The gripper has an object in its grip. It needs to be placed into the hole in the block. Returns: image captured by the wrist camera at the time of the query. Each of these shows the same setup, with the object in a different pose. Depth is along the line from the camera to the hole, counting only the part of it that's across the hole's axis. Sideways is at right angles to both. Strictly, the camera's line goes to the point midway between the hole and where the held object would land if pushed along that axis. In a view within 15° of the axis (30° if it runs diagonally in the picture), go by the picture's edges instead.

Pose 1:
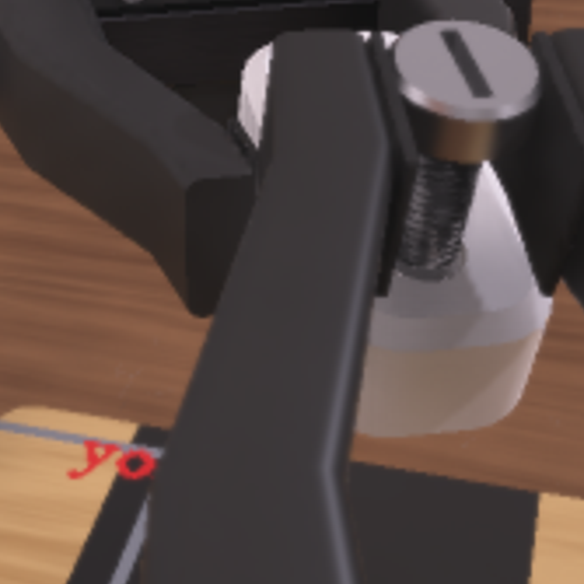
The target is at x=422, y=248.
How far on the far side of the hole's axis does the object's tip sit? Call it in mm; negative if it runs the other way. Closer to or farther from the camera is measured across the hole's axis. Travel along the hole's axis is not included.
-0.1

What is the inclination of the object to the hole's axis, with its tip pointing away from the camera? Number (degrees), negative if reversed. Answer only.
0

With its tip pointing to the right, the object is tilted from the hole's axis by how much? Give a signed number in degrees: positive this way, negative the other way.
0

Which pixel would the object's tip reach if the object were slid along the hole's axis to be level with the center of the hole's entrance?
x=421, y=249

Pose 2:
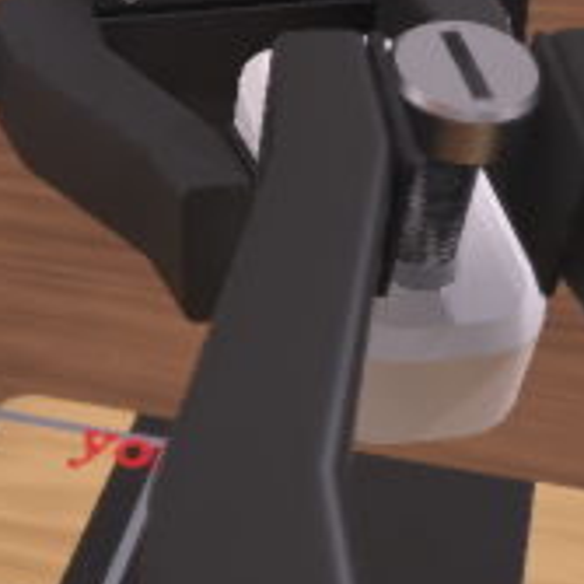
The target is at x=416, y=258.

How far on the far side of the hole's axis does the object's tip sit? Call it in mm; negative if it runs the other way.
0.0

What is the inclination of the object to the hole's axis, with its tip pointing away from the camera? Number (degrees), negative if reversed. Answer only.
0

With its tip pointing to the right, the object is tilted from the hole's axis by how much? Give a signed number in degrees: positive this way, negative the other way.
0

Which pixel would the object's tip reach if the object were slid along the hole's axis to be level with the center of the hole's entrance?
x=416, y=258

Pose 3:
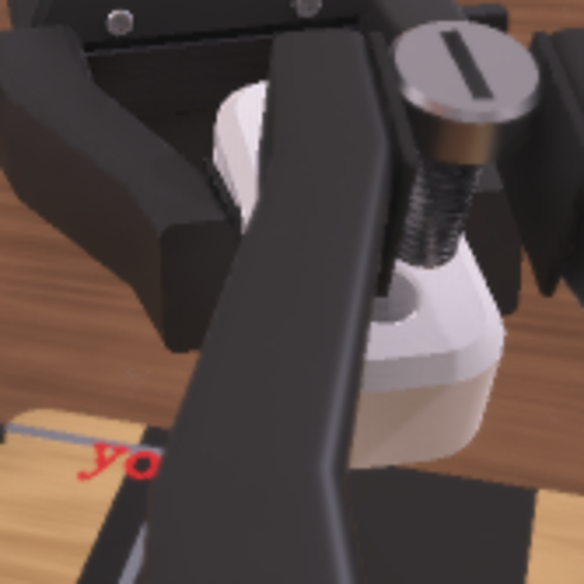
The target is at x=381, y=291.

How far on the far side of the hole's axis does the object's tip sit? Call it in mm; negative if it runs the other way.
-1.4

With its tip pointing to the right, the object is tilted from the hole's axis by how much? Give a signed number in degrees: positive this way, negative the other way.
-1

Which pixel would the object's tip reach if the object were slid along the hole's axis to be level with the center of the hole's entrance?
x=406, y=307

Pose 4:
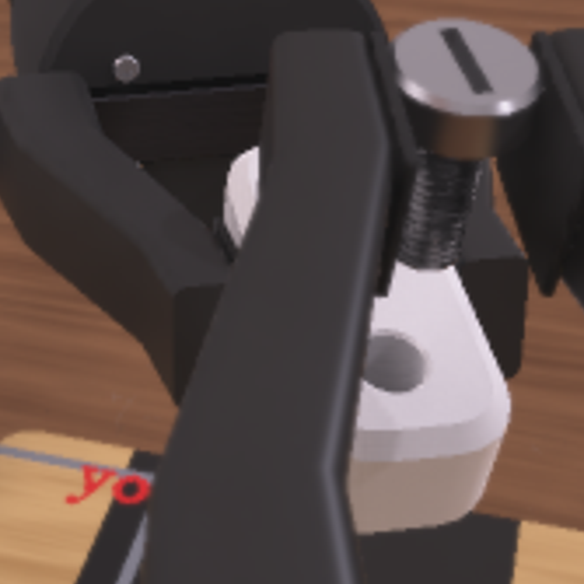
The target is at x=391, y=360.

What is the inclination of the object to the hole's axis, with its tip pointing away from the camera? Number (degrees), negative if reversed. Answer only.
-3

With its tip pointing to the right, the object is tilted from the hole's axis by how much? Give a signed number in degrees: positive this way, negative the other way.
1

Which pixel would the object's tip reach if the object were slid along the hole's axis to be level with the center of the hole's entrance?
x=393, y=361

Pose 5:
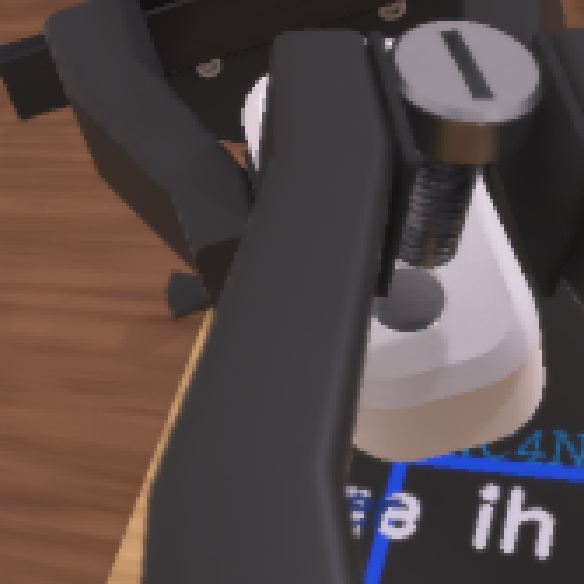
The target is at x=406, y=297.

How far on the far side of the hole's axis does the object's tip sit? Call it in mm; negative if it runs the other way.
0.2

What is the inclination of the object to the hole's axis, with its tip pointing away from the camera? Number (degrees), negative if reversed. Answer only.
-10

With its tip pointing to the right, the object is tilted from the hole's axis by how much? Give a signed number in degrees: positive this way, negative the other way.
-17

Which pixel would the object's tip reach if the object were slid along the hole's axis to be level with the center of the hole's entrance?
x=430, y=291

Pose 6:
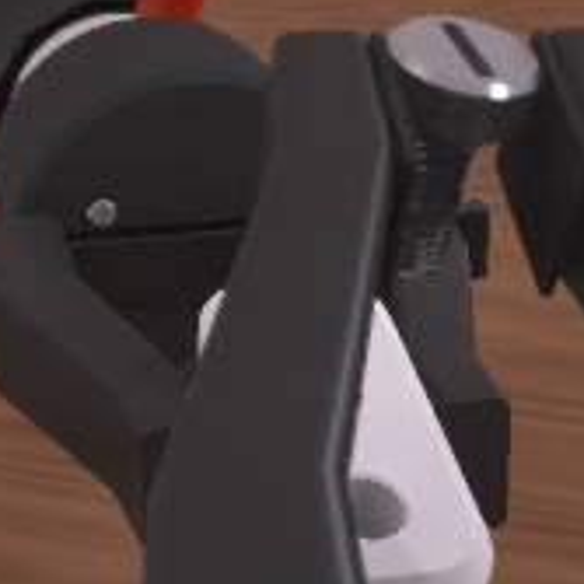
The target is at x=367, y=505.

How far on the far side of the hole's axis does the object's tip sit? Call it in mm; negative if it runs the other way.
9.6

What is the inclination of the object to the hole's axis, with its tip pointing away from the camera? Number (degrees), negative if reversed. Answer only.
-5

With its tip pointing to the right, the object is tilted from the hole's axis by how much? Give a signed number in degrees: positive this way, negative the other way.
-5

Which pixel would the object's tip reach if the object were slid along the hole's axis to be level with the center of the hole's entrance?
x=371, y=442

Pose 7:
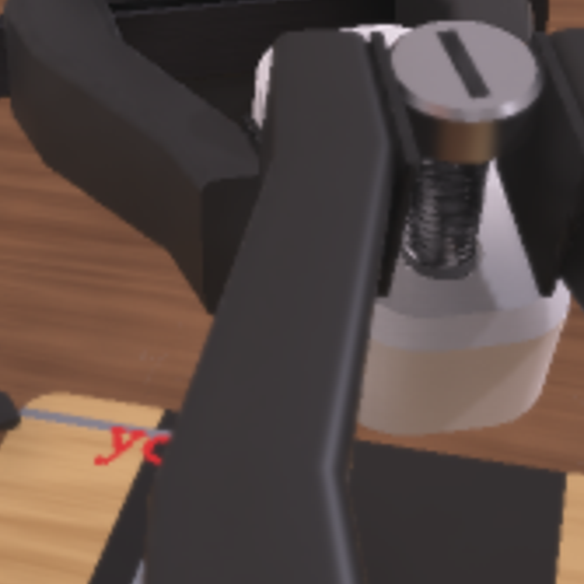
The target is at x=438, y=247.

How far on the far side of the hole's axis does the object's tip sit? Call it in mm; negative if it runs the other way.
0.1

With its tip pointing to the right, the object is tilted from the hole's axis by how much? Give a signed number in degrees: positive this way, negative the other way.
4

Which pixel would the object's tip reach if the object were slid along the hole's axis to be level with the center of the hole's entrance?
x=438, y=246

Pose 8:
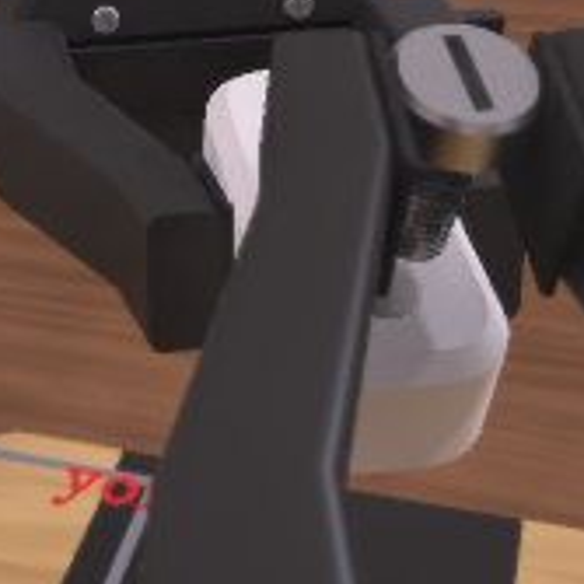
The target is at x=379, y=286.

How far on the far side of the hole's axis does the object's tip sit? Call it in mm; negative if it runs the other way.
5.0

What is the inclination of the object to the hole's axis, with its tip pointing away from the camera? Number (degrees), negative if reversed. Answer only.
5

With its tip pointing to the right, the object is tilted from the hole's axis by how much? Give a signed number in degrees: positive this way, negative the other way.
-4

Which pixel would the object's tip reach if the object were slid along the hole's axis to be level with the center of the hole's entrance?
x=404, y=259
